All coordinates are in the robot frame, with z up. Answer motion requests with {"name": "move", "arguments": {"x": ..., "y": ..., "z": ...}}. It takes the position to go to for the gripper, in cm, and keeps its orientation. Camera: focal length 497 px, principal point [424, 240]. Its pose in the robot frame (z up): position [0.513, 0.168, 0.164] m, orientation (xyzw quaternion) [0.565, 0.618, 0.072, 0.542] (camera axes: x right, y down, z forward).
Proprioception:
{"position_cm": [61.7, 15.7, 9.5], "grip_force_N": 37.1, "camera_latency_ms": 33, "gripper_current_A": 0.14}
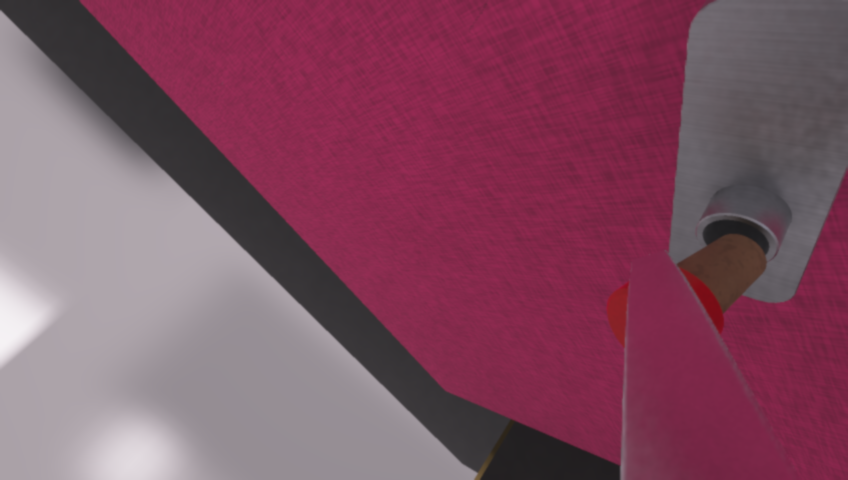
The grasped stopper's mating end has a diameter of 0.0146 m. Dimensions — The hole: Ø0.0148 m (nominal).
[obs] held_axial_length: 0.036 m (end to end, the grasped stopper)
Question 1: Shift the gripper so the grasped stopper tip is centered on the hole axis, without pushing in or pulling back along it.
{"name": "move", "arguments": {"x": 61.8, "y": 15.5, "z": 9.5}}
